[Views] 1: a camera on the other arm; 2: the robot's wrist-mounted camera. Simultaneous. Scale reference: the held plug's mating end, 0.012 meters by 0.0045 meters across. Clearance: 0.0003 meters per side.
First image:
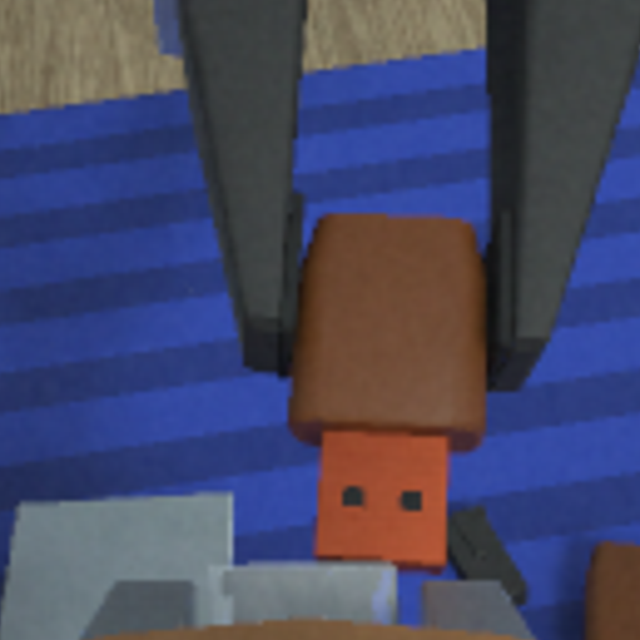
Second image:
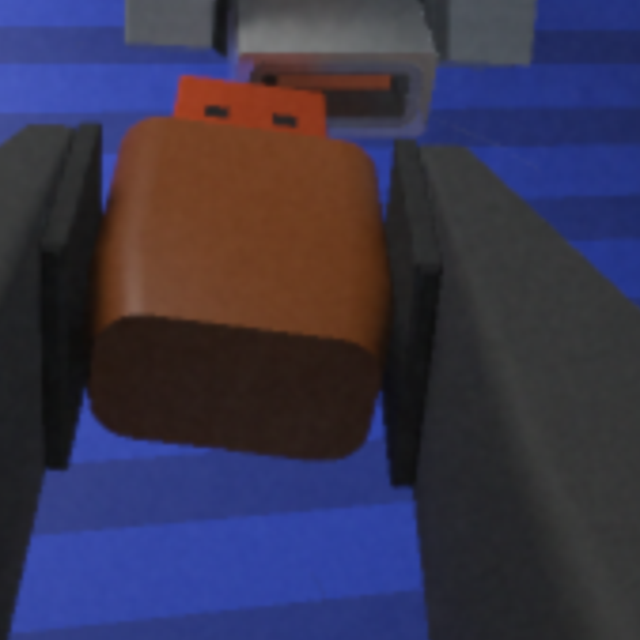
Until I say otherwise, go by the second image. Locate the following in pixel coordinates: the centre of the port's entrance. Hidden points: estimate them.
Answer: (334, 95)

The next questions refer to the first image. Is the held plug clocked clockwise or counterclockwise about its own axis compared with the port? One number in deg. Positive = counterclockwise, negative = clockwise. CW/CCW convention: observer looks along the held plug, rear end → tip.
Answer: -5

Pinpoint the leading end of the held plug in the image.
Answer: (379, 566)

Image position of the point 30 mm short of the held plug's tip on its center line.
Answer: (393, 263)

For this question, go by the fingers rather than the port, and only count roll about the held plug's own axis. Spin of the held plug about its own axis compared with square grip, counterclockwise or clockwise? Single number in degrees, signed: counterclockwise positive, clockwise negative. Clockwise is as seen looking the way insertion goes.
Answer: -5

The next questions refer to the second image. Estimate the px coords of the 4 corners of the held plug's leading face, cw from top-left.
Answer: (180, 72), (325, 92), (316, 139), (173, 120)

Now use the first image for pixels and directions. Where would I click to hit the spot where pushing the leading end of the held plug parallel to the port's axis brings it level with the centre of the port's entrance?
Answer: (380, 581)

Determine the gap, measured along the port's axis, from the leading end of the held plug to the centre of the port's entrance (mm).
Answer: 1.4 mm

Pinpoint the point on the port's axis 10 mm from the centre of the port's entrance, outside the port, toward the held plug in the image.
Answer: (297, 479)

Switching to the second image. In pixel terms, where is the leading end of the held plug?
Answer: (249, 106)

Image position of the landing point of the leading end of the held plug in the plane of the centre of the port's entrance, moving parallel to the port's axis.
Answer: (248, 95)

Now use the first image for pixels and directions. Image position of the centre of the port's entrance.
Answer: (300, 582)

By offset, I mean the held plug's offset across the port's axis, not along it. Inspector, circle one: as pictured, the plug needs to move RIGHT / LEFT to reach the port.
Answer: Left

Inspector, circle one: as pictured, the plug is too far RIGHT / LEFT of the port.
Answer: Right

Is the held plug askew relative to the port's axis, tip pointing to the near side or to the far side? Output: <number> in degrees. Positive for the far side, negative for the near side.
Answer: 11

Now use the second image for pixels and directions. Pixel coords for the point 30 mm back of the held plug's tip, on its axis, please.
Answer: (236, 349)

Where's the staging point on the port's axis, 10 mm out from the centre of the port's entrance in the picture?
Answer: (350, 177)

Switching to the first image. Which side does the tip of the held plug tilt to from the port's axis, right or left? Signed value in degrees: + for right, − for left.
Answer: -6

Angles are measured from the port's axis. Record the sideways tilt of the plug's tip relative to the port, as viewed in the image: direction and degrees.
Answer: Left, 6°
